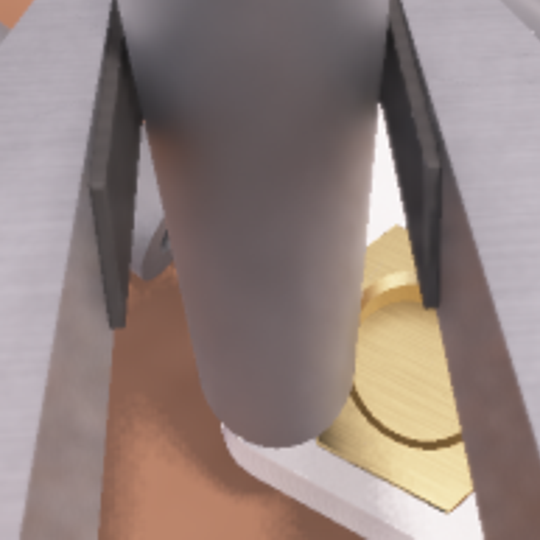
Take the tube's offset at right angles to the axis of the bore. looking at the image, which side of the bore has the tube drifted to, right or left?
left
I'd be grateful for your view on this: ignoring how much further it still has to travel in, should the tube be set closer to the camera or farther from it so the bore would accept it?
farther
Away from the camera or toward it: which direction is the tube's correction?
Away from the camera.
